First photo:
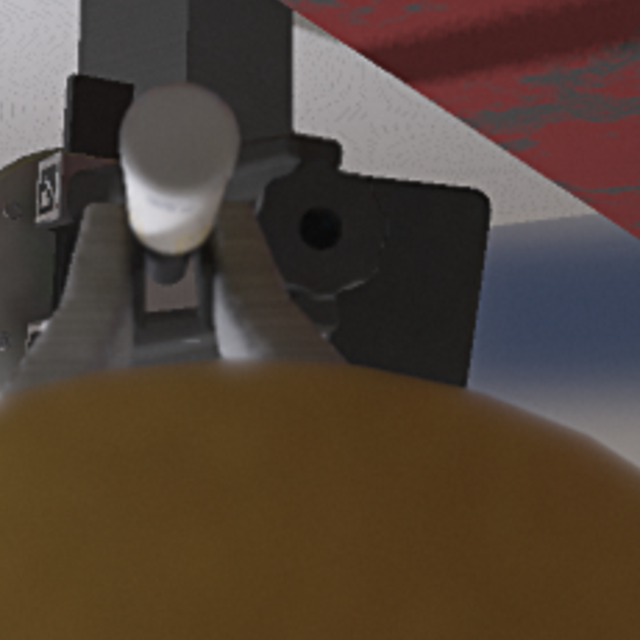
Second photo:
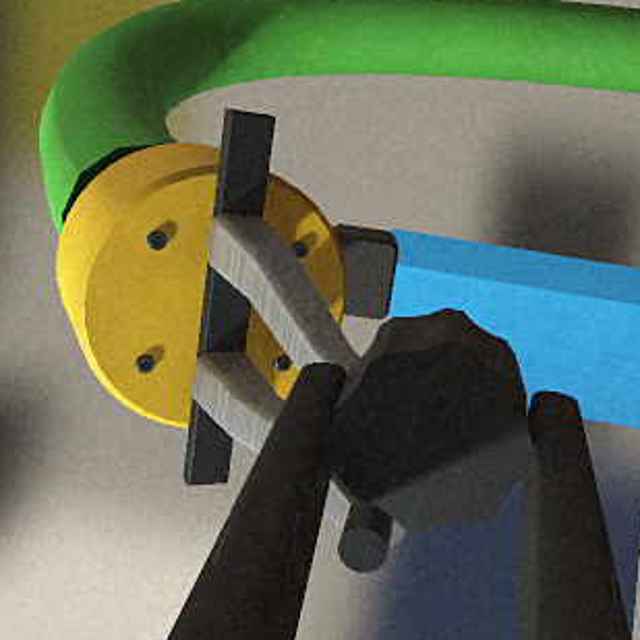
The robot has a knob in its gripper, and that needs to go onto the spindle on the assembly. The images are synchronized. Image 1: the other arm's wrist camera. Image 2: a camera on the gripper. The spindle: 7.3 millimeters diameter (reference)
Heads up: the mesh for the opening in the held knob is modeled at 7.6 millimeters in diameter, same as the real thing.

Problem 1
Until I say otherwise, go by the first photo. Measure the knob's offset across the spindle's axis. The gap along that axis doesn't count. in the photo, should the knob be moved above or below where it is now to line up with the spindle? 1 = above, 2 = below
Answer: 2
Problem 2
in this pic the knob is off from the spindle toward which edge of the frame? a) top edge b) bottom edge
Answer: a
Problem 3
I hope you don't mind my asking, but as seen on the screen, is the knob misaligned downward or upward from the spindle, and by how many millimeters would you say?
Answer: Upward, 6 mm
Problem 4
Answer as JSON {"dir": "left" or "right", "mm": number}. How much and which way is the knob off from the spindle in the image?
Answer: {"dir": "right", "mm": 27}
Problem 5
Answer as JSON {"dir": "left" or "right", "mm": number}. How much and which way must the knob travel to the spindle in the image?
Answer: {"dir": "left", "mm": 27}
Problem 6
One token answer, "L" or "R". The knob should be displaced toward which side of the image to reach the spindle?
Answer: L
